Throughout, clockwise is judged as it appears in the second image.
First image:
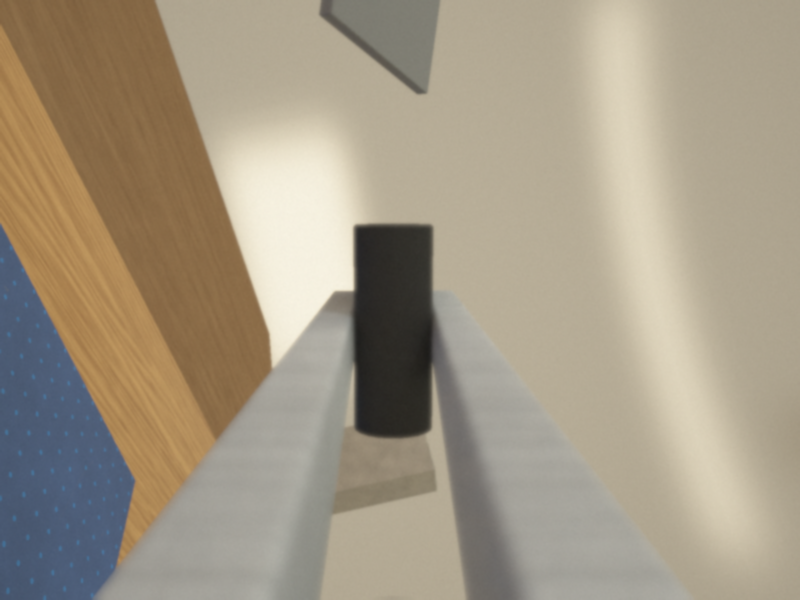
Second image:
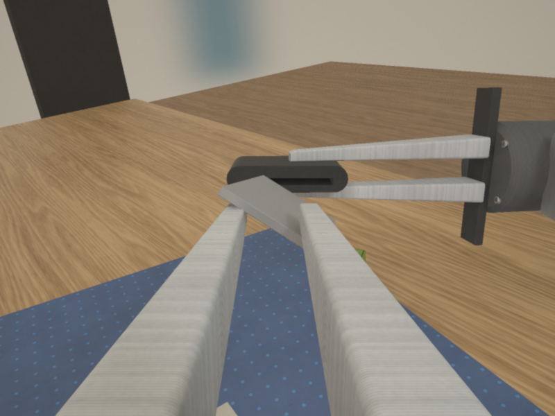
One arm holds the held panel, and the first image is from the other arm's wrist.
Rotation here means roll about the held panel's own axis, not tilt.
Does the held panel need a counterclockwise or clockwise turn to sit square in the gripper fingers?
Counterclockwise
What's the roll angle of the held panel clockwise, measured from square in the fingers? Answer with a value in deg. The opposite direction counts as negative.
+31
